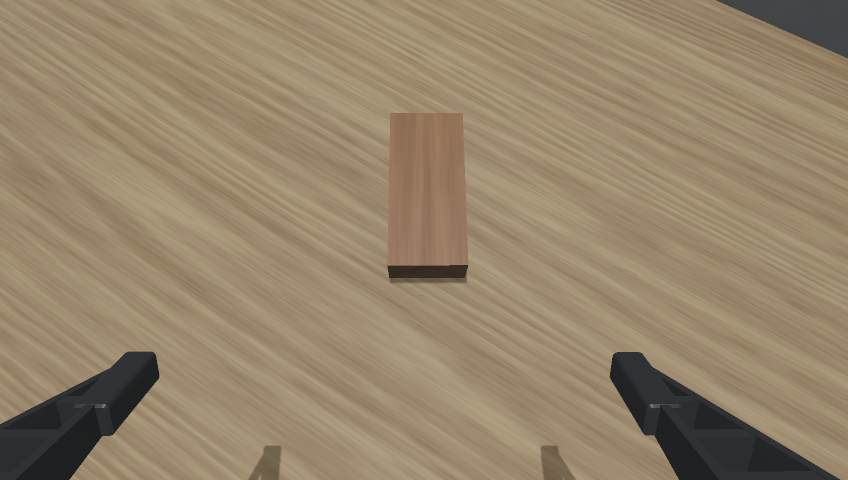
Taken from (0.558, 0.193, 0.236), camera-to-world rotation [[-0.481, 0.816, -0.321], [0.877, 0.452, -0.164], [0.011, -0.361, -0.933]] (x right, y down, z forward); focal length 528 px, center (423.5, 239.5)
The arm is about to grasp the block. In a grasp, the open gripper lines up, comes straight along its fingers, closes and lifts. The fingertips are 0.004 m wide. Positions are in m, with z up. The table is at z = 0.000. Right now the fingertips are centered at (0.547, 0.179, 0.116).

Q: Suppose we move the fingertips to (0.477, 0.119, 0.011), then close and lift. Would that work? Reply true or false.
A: true

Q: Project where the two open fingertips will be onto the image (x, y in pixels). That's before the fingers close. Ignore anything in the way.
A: (255, 199) and (470, 200)

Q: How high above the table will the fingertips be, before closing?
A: 0.011 m

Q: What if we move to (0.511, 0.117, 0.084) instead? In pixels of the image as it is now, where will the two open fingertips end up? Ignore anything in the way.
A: (124, 182) and (438, 183)

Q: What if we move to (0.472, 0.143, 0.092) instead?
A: (253, 113) and (565, 115)

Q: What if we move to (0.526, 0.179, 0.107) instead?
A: (228, 294) and (629, 295)

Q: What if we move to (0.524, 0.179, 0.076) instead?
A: (266, 314) and (594, 315)

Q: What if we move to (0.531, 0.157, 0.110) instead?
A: (140, 268) and (545, 269)
